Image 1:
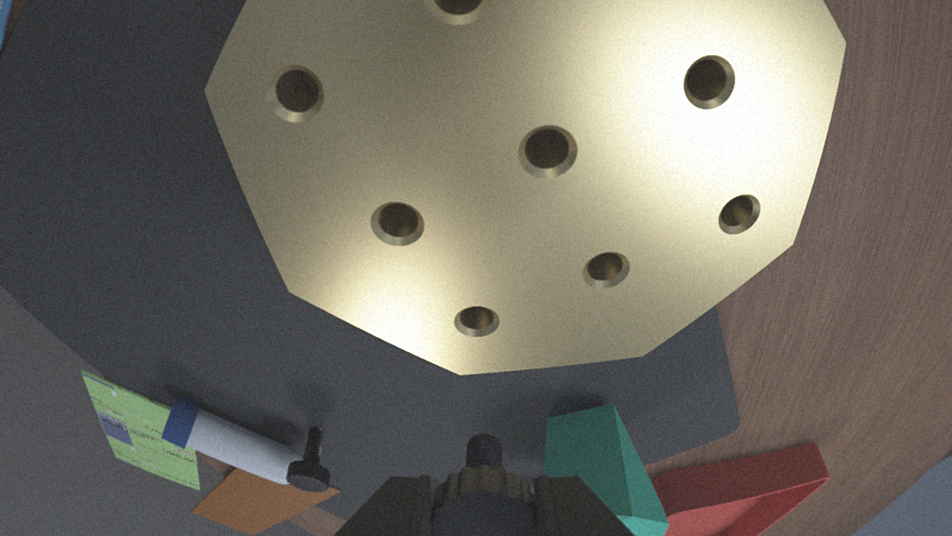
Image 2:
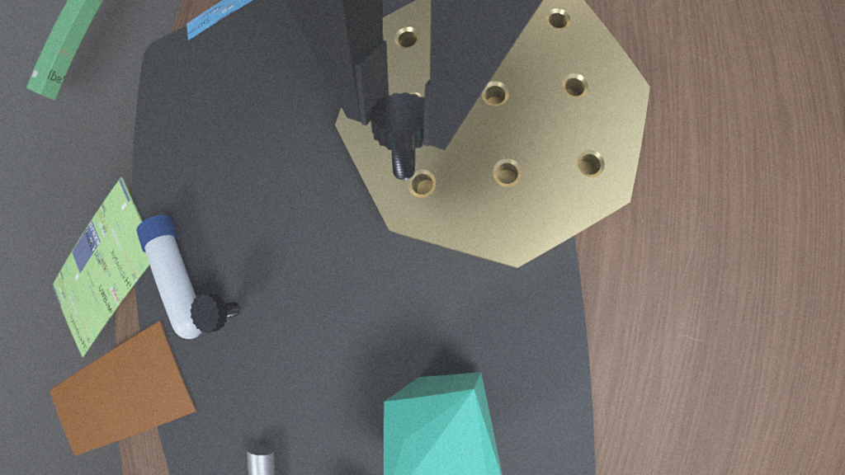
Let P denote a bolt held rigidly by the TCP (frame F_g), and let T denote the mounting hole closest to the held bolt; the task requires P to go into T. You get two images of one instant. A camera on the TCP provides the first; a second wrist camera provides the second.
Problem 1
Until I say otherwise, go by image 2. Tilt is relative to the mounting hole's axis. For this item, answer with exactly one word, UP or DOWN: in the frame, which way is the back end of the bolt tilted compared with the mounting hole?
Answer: UP
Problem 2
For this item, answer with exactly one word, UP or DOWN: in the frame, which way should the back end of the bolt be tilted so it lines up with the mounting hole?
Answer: DOWN
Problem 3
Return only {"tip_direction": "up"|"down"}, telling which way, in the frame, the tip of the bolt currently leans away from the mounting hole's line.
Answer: {"tip_direction": "down"}
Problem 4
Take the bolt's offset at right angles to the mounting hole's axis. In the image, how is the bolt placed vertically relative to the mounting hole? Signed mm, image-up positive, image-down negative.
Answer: -3.2 mm
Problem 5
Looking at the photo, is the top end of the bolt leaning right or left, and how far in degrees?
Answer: Right, 9°
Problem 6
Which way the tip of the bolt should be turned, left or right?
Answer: It should be turned to the right.
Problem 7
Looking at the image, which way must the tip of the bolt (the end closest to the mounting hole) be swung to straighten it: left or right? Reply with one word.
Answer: right
